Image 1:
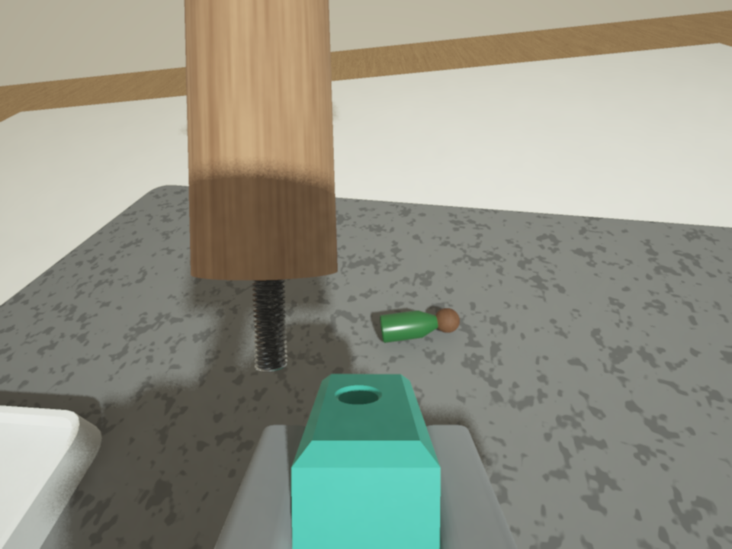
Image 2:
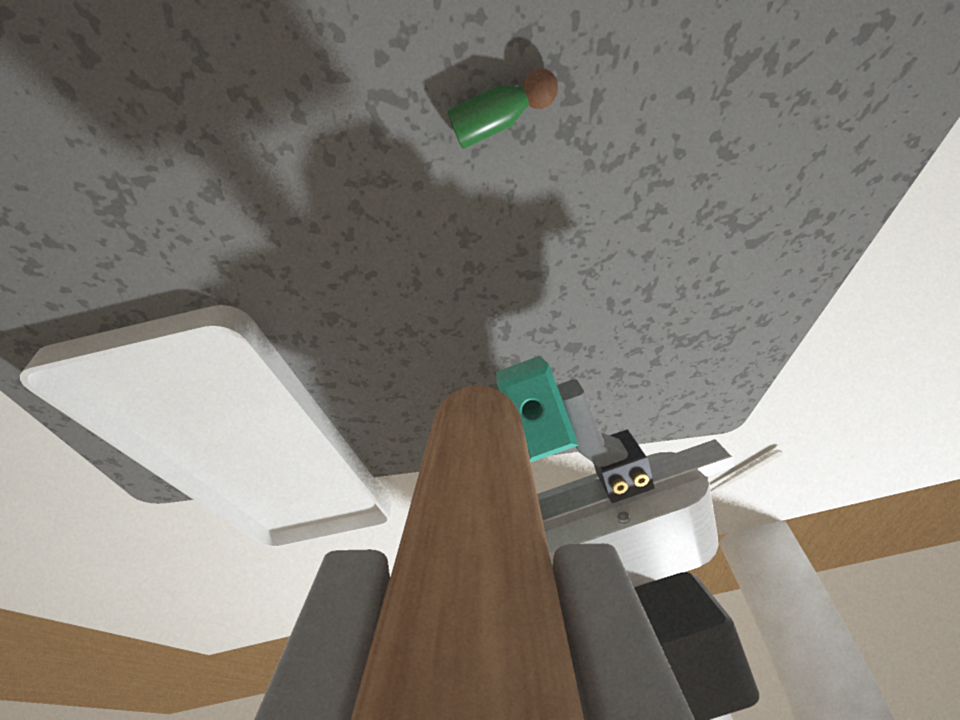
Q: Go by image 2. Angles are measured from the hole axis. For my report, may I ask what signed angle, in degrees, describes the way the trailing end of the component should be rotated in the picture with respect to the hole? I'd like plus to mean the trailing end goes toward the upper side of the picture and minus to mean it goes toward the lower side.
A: +3°
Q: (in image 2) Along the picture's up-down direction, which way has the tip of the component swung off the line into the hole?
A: Upward
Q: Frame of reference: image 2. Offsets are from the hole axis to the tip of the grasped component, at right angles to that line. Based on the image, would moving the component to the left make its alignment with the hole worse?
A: Yes
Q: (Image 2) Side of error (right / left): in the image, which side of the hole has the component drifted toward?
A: Left
